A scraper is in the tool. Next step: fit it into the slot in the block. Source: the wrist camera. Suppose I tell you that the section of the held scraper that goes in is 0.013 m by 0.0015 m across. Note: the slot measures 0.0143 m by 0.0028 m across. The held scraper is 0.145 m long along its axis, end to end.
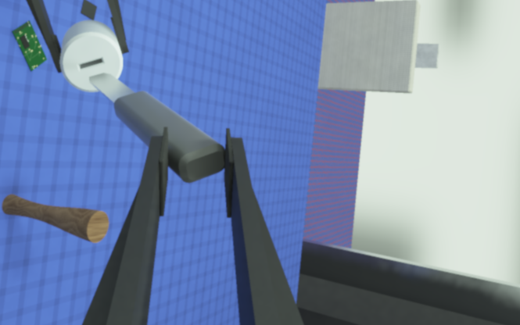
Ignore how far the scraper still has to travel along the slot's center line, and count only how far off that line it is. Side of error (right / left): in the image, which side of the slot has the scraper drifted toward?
Right

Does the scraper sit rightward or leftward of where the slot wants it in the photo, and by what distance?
Rightward, 3 mm

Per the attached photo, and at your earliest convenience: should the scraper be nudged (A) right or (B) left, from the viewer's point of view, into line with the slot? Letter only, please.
B

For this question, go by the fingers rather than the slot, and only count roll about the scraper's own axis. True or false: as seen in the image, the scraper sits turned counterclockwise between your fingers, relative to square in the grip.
True

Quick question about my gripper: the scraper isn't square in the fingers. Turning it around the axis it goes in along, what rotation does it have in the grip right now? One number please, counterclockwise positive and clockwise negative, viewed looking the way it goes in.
11°

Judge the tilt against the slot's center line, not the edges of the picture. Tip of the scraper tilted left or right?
Left

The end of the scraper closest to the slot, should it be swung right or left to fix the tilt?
It should be swung right.

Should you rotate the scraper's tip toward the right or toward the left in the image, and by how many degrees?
Toward the right, 13°

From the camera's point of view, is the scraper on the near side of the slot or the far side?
The far side.

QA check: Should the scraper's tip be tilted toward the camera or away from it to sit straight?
The tip should be tilted 3° toward the camera.

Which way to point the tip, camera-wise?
Toward the camera.

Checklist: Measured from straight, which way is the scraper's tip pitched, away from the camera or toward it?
The tip is pitched 3° away from the camera.

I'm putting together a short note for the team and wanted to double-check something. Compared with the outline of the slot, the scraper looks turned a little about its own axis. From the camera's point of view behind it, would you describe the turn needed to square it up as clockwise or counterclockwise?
Counterclockwise
